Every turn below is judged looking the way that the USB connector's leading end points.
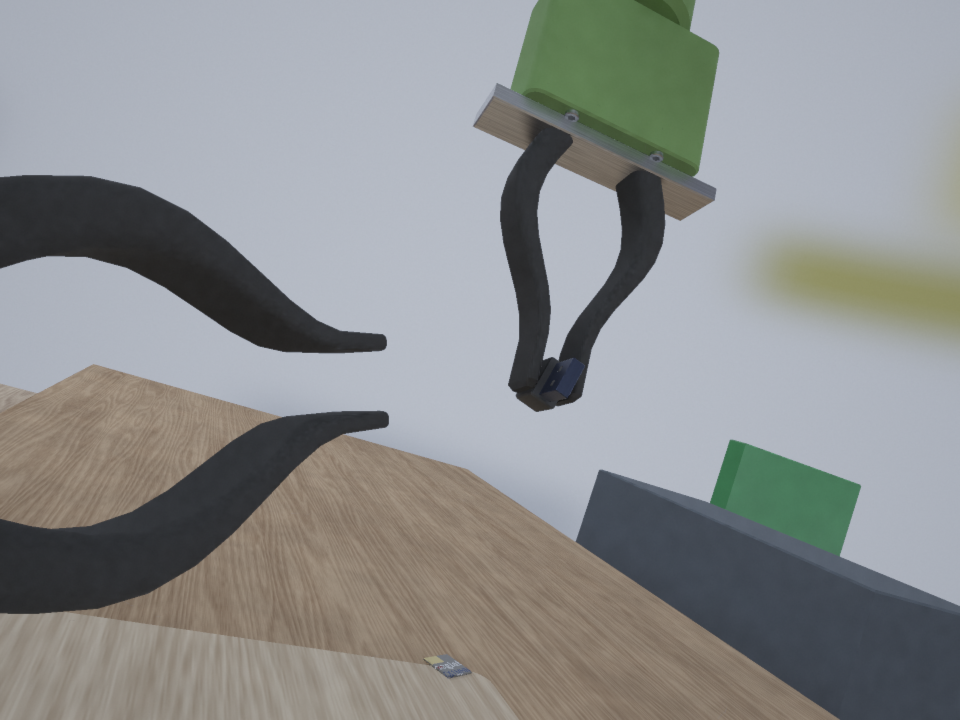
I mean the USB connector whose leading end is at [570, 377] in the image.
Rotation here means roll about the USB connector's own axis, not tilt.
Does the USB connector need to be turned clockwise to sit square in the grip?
yes
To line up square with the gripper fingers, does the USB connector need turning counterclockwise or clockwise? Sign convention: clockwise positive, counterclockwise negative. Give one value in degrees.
16
